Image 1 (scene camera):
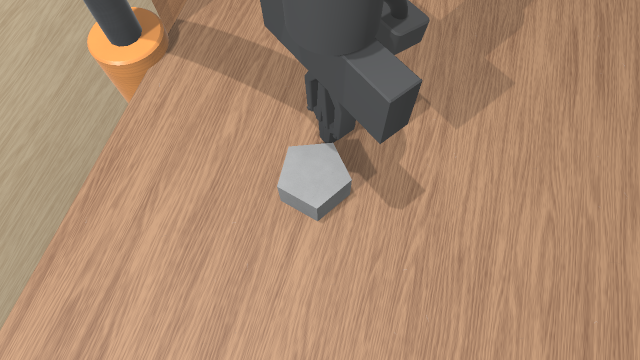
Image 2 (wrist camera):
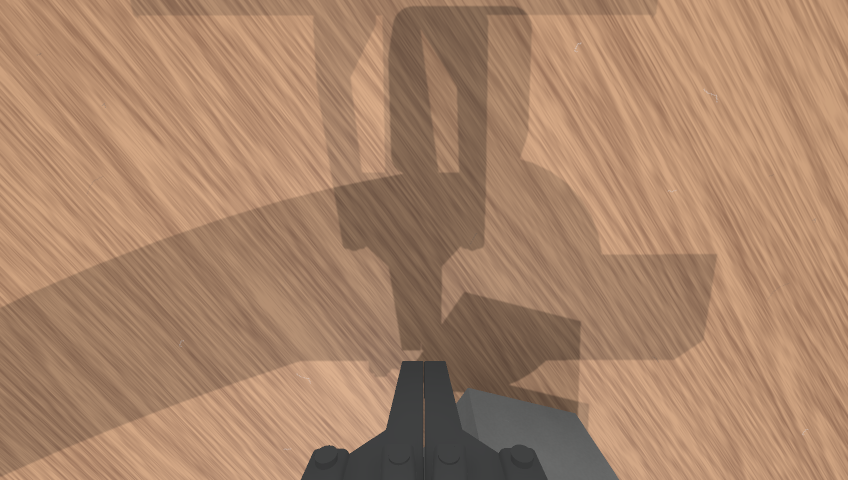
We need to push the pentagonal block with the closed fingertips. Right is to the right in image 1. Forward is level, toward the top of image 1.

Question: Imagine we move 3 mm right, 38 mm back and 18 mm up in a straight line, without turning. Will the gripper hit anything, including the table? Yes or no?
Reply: Yes
